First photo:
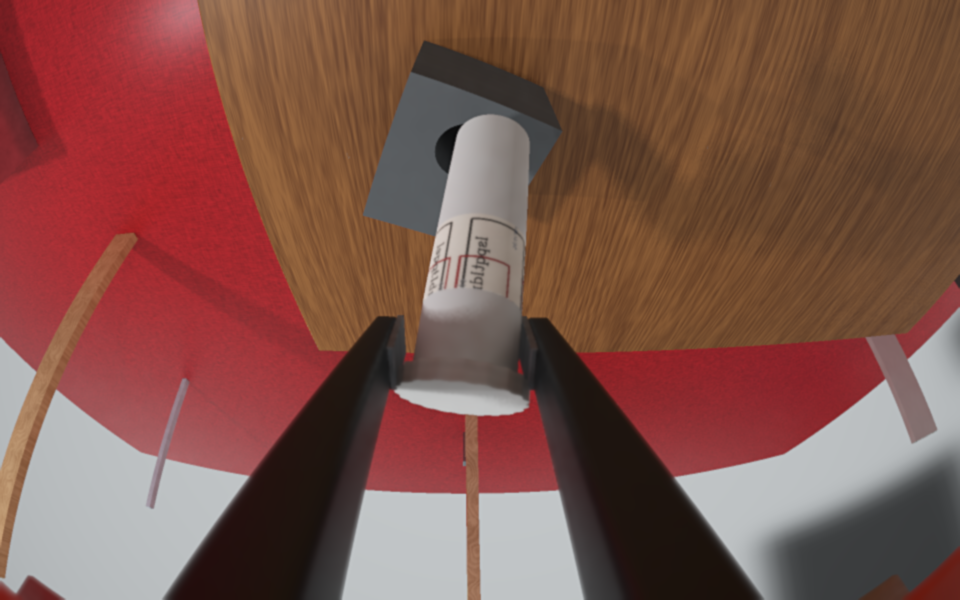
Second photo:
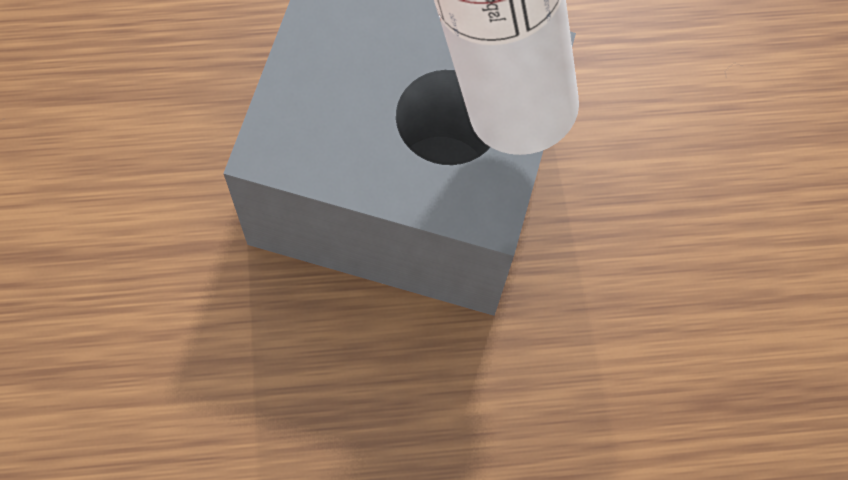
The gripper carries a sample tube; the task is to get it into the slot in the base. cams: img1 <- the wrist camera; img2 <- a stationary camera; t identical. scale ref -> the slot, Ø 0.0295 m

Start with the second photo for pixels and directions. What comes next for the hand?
Tilt the sample tube's back end 14° to the right and 3° toward the viewer, pivoting on its tip. Shift the sample tube 19.4 mm to the left and 4.7 mm away from the viewer. Then push it straight in.
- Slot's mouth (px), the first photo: [467, 152]
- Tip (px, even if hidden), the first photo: [493, 141]
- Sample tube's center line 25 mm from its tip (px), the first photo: [487, 187]
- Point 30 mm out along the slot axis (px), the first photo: [466, 189]
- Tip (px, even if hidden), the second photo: [524, 108]
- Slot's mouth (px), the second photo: [448, 116]
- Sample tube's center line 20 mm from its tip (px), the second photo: [514, 65]
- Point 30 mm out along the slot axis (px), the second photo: [454, 64]
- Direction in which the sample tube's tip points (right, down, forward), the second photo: [0.19, 0.42, 0.89]
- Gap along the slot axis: 21.9 mm
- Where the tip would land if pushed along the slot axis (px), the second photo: [514, 144]
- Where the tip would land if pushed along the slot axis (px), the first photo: [490, 118]
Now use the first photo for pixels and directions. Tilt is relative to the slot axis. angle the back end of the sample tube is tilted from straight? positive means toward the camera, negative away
-12°
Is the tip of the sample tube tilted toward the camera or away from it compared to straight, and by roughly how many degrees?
Toward the camera, 12°
